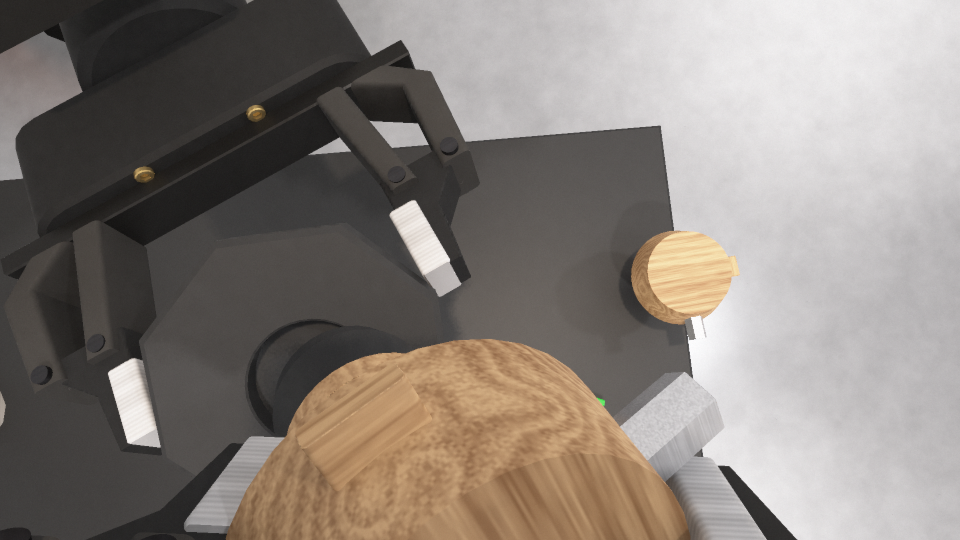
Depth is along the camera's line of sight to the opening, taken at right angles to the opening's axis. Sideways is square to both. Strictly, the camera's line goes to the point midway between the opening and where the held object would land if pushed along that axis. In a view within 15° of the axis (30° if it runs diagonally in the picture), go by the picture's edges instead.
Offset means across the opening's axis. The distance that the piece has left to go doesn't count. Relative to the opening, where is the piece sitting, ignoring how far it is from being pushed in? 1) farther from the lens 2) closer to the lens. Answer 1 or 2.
2
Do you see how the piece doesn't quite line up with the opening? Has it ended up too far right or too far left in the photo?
It's ended up too far right.
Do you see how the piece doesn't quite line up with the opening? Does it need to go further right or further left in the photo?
It needs to go further left.
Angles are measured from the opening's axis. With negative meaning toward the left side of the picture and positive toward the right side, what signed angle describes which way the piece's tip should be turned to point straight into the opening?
+22.1°
